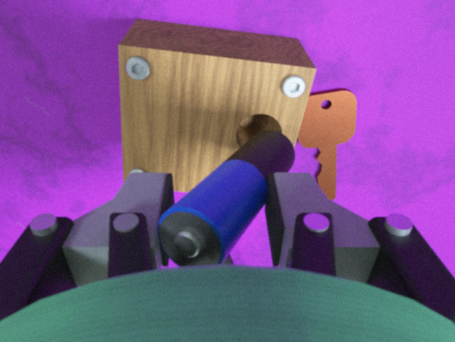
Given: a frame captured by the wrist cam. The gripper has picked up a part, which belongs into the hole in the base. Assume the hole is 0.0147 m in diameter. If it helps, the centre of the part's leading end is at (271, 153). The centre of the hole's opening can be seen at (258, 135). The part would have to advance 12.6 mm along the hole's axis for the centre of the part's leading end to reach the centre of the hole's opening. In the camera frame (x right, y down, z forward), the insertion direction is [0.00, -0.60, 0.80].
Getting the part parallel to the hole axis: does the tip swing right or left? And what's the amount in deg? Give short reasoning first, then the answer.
Tip at (271, 153)
50 mm back along its center line: (189, 242)
If it were straight, that would be at (302, 293)
The difference has a component of 99.2 px left
At about 5.38 px/mm, that's 99.2 / 5.38 = 18.4 mm
Its rear end leans asin(18.4 / 50) = 22° that way, so its tip points right
Answer: Left, 22 degrees

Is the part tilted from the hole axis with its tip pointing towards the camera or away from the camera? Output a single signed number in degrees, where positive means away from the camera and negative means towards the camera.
16

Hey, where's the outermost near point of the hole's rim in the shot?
(254, 114)

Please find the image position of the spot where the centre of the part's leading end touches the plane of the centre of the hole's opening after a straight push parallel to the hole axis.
(266, 132)

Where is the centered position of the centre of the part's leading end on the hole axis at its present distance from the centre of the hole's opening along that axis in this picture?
(262, 155)
